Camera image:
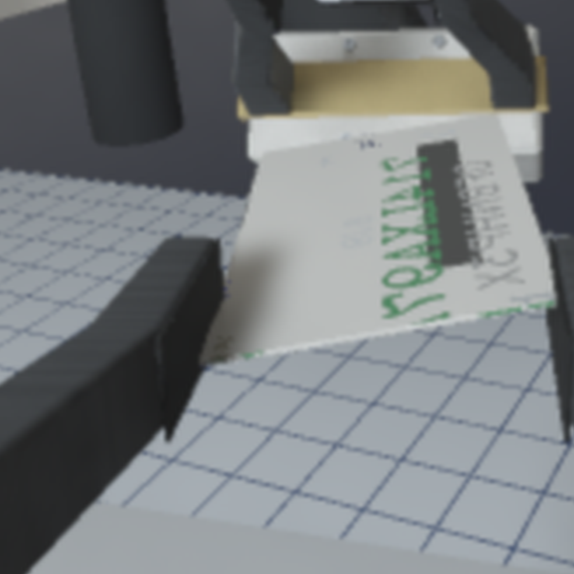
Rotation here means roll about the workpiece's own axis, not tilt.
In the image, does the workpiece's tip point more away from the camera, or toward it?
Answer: away

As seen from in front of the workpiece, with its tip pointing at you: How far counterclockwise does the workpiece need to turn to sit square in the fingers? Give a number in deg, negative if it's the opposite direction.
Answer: +8
